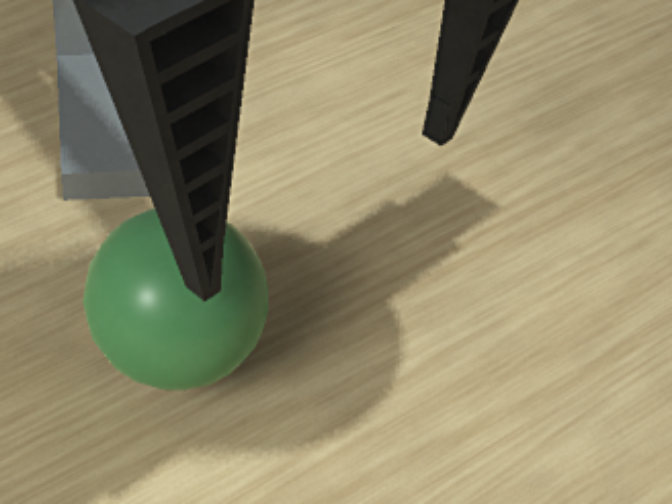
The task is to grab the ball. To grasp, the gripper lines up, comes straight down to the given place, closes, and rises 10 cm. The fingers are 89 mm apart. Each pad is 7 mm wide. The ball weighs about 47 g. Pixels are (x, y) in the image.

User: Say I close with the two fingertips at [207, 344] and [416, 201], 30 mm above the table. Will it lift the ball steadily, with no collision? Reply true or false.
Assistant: false
